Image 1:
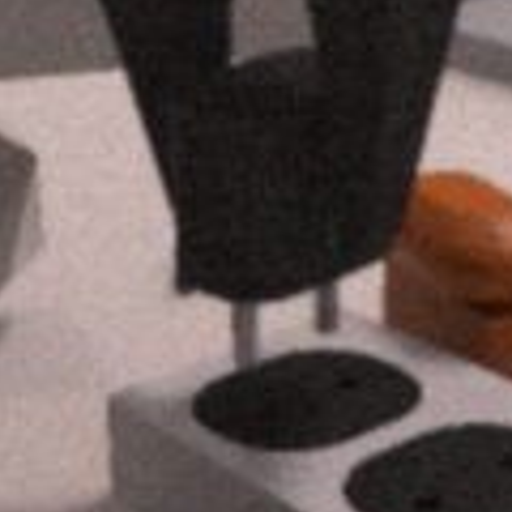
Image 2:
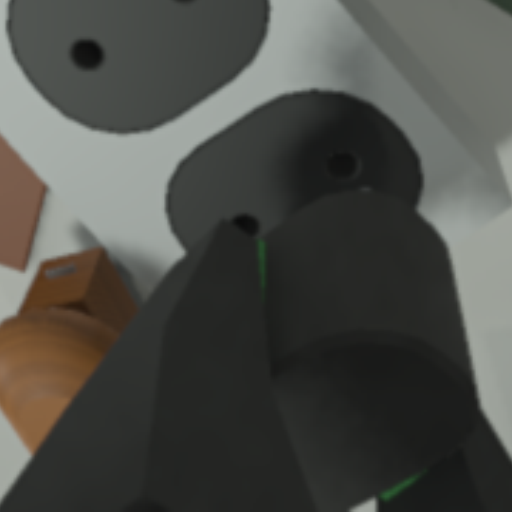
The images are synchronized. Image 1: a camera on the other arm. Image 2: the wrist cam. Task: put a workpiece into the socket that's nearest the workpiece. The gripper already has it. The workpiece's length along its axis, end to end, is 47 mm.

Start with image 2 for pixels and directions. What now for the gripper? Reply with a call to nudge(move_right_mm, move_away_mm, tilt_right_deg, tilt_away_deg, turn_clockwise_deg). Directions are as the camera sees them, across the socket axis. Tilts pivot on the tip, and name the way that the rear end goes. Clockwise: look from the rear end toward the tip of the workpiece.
nudge(-3.4, -1.0, -1, 0, 3)

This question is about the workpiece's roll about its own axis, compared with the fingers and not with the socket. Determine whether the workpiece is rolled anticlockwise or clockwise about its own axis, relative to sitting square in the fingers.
clockwise

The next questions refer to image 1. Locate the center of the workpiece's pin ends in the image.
(286, 347)

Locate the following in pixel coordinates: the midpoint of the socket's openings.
(306, 397)

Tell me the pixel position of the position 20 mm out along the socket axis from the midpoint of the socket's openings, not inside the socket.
(307, 289)

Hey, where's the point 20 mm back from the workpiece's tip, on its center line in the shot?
(285, 236)

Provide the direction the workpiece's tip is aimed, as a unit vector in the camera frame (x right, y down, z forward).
[0.05, 0.88, 0.46]

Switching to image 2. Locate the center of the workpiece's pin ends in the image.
(314, 234)

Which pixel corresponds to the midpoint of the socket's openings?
(293, 198)

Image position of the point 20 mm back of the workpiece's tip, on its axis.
(313, 312)

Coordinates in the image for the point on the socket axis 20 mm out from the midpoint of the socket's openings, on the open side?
(288, 268)

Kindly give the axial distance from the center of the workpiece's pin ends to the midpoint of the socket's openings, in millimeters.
9.0

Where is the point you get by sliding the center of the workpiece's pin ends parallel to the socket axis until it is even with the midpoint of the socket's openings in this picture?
(315, 203)

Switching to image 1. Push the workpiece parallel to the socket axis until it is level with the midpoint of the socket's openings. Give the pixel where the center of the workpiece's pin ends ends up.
(286, 395)

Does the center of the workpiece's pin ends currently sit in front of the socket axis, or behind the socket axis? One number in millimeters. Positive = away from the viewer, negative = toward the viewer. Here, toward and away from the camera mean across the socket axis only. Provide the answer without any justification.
+0.9
